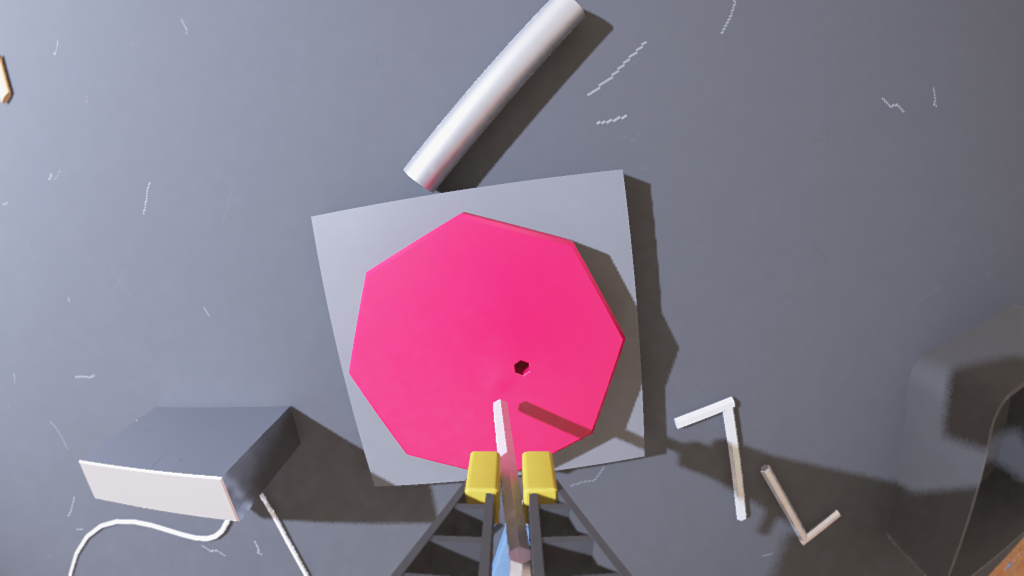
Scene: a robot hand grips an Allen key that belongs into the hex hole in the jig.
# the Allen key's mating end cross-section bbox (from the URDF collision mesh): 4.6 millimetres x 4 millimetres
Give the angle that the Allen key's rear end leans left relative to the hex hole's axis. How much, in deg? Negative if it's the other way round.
-4.7
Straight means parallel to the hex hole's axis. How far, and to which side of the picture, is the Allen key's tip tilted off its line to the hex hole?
4.7° to the left
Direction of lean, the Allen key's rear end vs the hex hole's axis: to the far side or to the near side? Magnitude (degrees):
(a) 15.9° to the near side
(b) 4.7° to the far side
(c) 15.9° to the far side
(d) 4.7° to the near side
b
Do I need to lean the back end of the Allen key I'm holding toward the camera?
Yes.
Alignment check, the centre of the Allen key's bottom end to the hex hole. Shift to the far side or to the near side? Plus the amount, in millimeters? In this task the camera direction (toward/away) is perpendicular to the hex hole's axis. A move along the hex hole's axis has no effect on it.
near side, 10 mm
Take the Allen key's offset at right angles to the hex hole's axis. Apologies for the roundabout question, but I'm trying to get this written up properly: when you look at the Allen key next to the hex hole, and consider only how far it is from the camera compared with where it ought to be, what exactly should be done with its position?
Move it closer to the camera
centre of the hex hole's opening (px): [522, 368]
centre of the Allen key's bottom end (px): [500, 405]
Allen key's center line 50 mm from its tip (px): [515, 522]
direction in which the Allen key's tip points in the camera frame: [-0.08, -0.27, 0.96]
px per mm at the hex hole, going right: 3.3
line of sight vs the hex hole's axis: 20.7°
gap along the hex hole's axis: 6 mm
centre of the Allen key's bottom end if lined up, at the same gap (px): [522, 375]
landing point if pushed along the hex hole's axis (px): [500, 396]
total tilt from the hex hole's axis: 6.6°
